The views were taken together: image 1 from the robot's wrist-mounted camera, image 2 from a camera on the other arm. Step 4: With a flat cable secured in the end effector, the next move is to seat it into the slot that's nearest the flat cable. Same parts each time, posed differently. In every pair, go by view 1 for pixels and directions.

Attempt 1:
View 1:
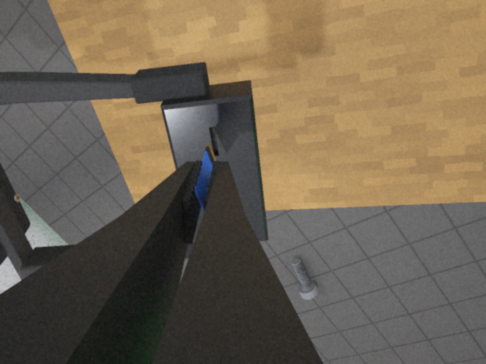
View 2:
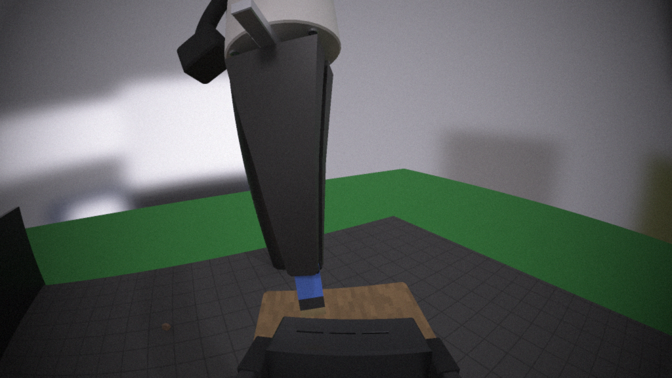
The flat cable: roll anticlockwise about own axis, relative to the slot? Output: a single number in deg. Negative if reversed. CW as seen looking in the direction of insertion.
+12.4
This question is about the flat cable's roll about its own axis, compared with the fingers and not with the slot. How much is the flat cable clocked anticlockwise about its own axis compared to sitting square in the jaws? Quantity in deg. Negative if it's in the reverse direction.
+19.2
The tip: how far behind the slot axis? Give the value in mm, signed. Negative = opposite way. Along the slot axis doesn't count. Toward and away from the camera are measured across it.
+2.0
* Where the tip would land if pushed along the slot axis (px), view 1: x=214, y=146

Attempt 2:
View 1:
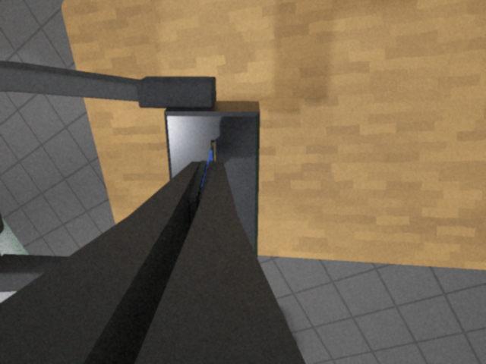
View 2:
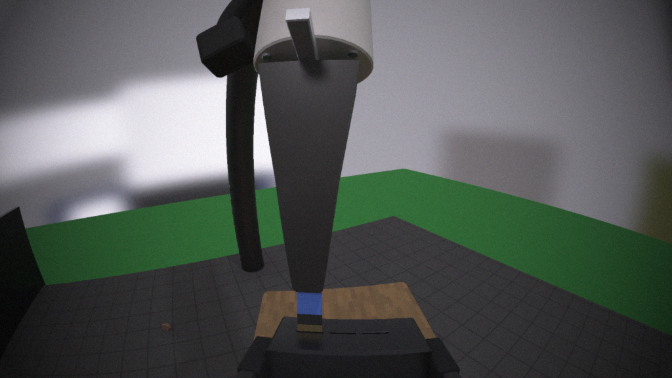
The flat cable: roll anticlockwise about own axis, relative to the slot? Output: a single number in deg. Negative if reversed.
0.0
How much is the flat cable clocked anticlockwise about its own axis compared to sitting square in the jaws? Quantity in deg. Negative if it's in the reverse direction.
0.0
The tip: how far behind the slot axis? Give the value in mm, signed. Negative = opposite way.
0.0
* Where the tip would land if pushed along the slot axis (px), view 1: x=214, y=156
